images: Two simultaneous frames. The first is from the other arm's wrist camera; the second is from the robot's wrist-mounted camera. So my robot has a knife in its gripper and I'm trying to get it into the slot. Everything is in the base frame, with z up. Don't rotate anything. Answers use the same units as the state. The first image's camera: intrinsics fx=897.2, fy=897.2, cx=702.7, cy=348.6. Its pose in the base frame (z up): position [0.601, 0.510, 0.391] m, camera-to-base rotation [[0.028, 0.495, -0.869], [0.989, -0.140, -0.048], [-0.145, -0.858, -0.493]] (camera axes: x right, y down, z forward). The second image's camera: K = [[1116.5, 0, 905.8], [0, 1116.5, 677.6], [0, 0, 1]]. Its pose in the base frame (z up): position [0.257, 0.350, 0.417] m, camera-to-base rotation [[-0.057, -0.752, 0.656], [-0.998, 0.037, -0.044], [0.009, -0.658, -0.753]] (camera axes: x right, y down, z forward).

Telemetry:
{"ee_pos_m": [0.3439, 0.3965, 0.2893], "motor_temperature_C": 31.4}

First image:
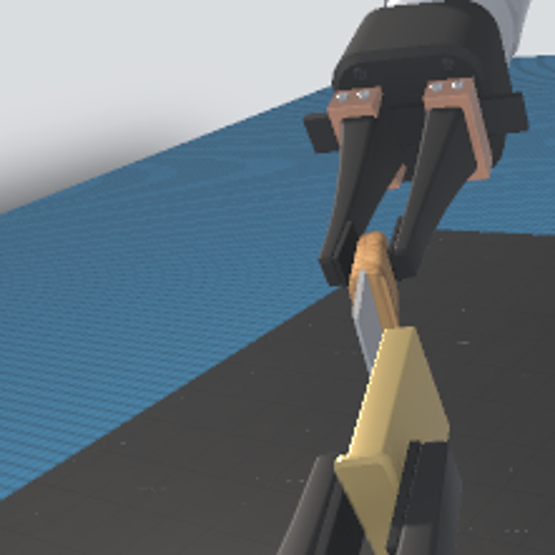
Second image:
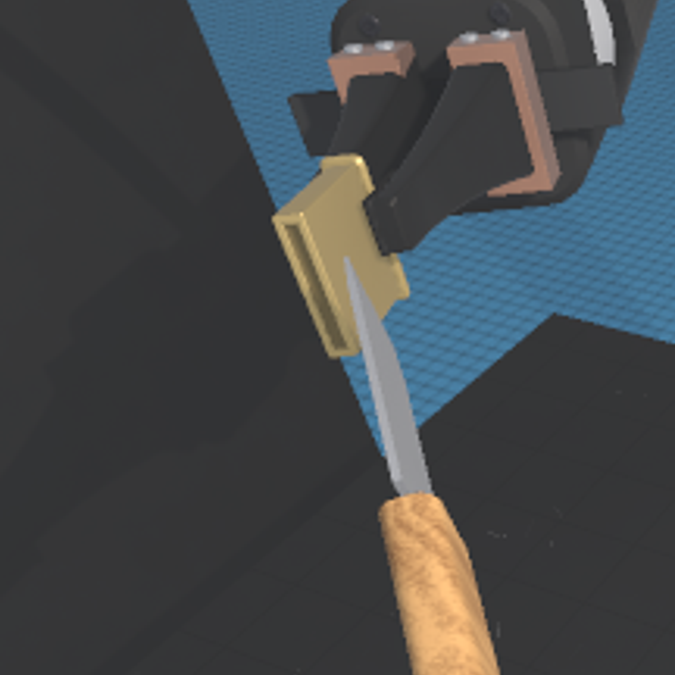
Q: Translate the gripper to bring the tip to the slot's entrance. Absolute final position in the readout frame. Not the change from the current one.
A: [0.3503, 0.4081, 0.2890]

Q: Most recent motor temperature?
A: 31.4 C
